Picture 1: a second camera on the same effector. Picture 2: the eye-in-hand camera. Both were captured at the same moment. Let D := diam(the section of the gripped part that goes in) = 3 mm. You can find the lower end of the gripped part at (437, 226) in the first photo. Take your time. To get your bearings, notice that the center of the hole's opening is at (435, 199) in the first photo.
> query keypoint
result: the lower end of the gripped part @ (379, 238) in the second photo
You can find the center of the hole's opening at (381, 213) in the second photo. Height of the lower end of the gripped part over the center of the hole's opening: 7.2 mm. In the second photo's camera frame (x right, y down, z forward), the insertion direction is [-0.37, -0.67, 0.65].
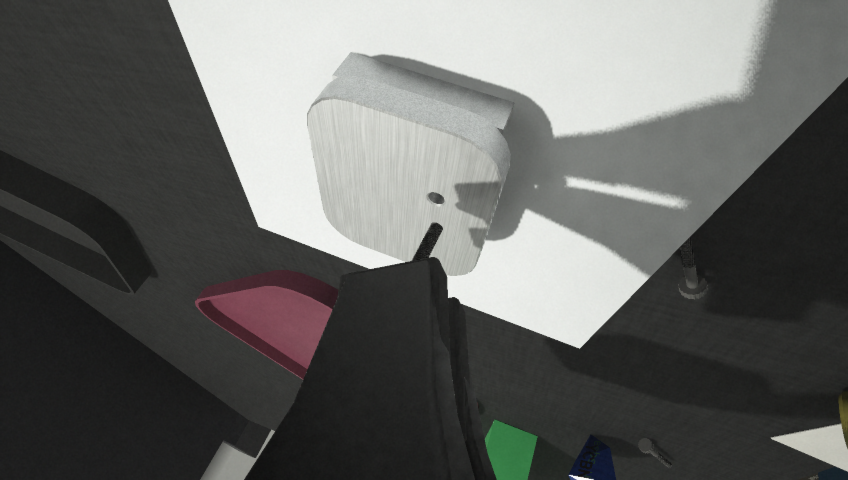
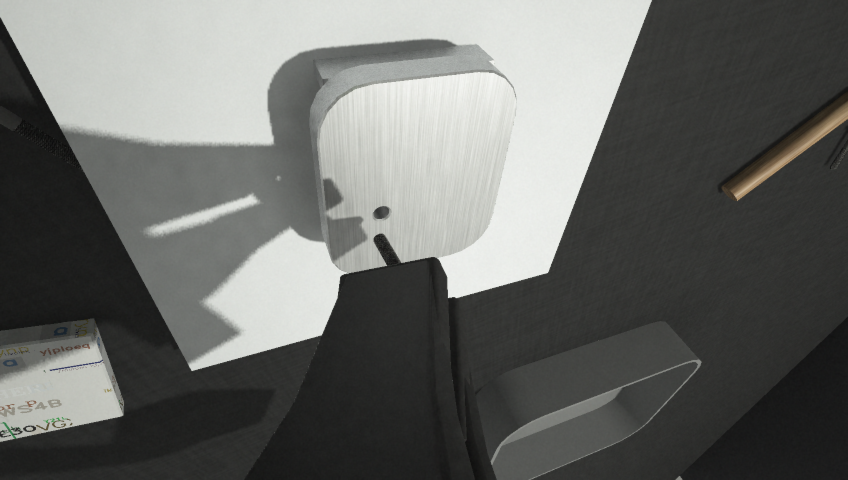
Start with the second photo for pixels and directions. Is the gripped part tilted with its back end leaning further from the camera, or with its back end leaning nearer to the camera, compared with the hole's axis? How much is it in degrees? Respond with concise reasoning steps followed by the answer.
If it were straight, the gripped part would be seen about 47° from end-on
It's seen about 45° from end-on
Its back end leans 47 - 45 = 2° nearer to the camera, so its tip points further from the camera
Answer: nearer, 2°
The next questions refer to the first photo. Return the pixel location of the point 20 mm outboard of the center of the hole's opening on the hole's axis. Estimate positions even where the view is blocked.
(402, 270)
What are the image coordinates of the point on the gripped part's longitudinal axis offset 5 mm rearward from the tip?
(427, 244)
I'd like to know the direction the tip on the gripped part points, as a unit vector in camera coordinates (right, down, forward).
[0.41, -0.78, 0.47]
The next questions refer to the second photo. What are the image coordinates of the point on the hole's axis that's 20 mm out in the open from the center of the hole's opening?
(411, 274)
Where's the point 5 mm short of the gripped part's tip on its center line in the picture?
(387, 252)
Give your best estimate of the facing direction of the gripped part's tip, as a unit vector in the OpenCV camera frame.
[-0.42, -0.61, 0.67]
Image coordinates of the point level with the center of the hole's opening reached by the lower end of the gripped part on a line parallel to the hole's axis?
(369, 217)
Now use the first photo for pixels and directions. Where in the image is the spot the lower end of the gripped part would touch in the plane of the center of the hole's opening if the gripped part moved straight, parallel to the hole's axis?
(448, 202)
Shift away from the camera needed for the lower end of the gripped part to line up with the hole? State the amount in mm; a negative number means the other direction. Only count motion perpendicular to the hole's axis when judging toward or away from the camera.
1.0
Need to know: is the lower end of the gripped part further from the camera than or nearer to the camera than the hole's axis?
nearer
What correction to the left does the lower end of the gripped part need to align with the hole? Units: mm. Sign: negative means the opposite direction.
2.8
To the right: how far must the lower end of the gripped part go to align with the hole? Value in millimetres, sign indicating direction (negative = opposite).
-2.8
